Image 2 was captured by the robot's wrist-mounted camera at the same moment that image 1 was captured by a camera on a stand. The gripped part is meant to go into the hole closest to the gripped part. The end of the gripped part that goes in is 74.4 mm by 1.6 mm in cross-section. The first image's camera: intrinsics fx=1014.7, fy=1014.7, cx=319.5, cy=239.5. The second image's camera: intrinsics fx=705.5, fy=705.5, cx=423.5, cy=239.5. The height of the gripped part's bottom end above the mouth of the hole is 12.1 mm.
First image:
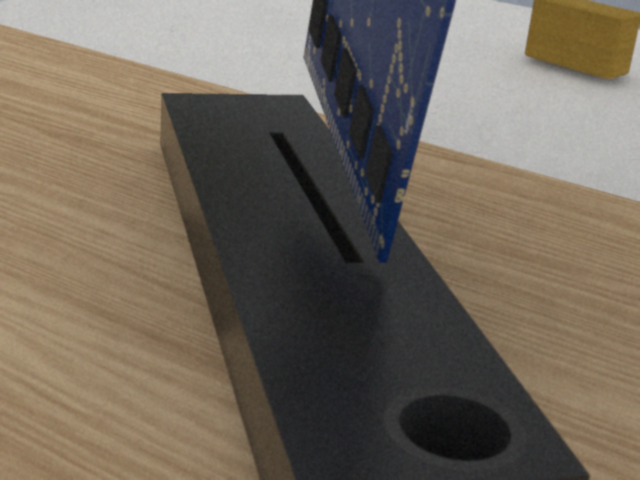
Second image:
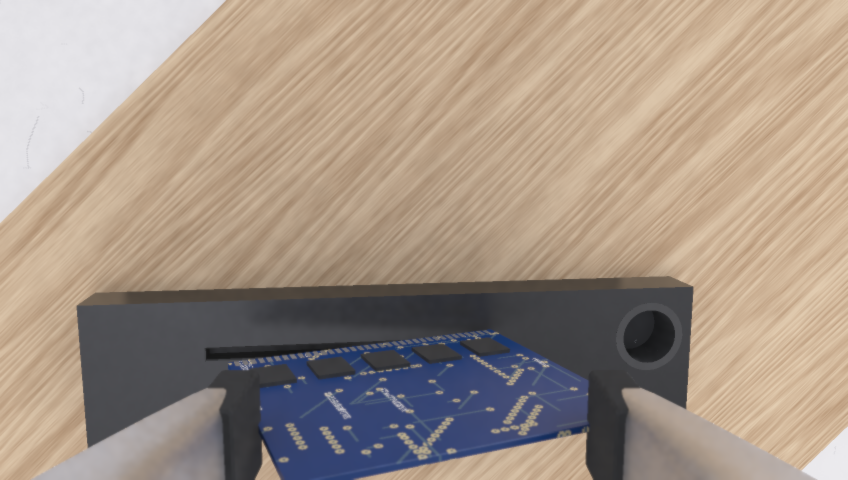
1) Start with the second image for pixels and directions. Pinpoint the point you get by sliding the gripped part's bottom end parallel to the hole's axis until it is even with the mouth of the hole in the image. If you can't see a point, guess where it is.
[366, 334]
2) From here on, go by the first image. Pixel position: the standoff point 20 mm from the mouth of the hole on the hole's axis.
[317, 103]
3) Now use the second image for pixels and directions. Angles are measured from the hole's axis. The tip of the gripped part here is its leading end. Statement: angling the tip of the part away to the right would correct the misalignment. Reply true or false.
true
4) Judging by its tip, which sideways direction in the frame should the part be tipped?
Right
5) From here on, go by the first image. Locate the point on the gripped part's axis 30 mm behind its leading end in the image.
[365, 25]
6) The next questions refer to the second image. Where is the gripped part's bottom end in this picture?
[369, 347]
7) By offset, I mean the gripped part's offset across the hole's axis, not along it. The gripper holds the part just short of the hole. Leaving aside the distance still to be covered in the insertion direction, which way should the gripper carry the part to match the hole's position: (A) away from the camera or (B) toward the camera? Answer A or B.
A
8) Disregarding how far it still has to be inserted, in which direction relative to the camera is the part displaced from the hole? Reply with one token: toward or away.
toward
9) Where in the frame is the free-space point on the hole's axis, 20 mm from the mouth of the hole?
[343, 372]
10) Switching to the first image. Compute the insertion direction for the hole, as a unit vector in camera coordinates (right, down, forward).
[-0.09, 0.91, 0.42]
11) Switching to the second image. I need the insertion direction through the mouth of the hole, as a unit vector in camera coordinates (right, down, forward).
[-0.13, -0.15, 0.98]
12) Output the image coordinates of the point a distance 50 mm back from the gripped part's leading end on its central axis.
[448, 414]
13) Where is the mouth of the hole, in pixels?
[342, 349]
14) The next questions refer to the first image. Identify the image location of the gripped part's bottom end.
[339, 148]
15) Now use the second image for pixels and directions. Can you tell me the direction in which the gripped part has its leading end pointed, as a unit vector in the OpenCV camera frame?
[-0.40, -0.14, 0.91]
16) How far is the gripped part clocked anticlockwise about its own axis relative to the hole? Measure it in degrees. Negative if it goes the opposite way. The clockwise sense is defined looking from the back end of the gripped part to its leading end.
0
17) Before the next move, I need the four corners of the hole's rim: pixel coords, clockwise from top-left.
[205, 348], [472, 338], [472, 349], [206, 360]
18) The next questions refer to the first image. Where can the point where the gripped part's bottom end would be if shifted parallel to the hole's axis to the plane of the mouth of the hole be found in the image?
[334, 199]
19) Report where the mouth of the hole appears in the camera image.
[309, 187]
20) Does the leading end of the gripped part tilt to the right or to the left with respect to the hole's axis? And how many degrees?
Left, 5°
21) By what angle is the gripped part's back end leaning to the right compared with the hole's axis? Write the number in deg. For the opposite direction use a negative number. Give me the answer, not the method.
5
